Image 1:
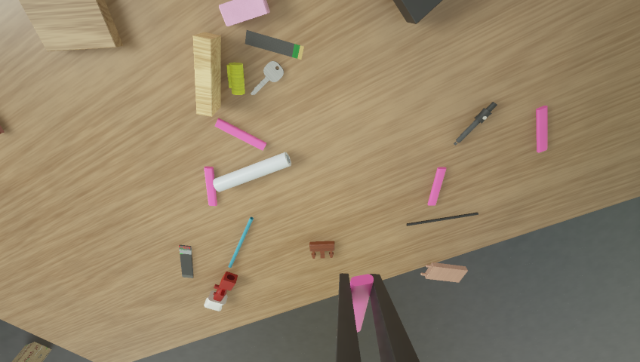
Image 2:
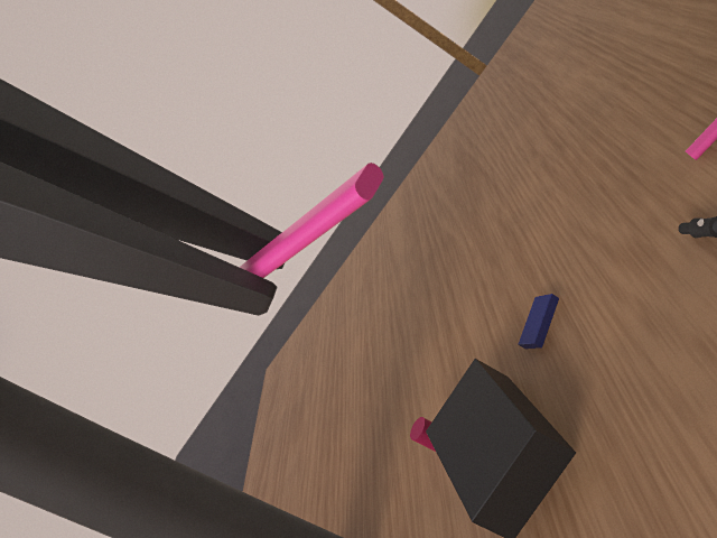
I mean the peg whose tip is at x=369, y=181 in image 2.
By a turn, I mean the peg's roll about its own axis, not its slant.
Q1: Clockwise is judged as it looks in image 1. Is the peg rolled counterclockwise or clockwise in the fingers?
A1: Counterclockwise

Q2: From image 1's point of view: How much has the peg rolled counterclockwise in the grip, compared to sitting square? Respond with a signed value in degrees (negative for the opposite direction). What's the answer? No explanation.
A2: 12.0

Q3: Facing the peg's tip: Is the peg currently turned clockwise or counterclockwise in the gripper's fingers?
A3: Clockwise

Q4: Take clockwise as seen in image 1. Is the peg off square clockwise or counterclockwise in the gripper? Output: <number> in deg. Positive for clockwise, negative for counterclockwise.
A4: -12.0
